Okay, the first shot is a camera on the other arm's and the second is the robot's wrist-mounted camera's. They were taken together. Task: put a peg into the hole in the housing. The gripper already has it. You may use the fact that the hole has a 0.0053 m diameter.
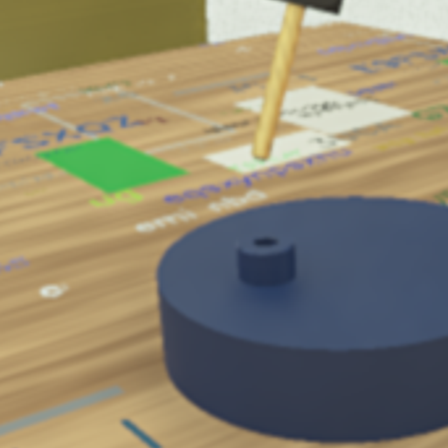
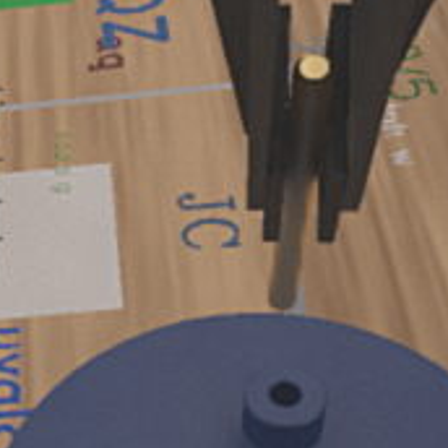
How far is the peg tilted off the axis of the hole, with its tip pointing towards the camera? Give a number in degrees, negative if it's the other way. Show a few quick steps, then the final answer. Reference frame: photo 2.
If it were straight, the peg would be seen about 43° from end-on
It's seen about 25° from end-on
Its upper end leans 43 - 25 = 18° towards the camera, so its tip points away from the camera
=> -18
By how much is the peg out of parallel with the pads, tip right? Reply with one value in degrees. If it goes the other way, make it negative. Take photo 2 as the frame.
-1
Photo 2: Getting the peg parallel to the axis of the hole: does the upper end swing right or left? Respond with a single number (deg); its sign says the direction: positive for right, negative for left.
-2
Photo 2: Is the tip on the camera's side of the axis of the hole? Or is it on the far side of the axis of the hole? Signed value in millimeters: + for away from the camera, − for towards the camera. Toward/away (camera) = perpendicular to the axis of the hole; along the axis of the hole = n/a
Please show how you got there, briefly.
Photo 2: tip at [281, 299], hole at [285, 393]
Photo 1: tip at [259, 159], hole at [265, 241]
Let g be the gap along the axis, d the offset away from photo 2's camera, and s the offset to the right in photo 2
s ≈ -1.9 mm
In photo 2 it looks 14.1 mm out along the axis: 0.62 g + 0.78 d + 0.01 s = 14.1
In photo 1 it looks 18.4 mm out along the axis: 0.93 g - 0.15 d + 0.35 s = 18.4
Solving: g = 20.8 mm, d = 1.6 mm
=> 1.6
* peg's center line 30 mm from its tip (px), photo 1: [291, 28]
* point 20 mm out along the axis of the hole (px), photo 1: [261, 159]
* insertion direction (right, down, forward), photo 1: [0.03, 0.97, 0.23]
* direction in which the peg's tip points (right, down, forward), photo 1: [-0.23, 0.97, 0.07]
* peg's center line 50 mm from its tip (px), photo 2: [308, 107]
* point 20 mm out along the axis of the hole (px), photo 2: [293, 311]
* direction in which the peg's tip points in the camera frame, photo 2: [0.13, 0.32, 0.94]
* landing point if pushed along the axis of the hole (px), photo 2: [274, 386]
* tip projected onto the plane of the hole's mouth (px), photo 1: [263, 245]
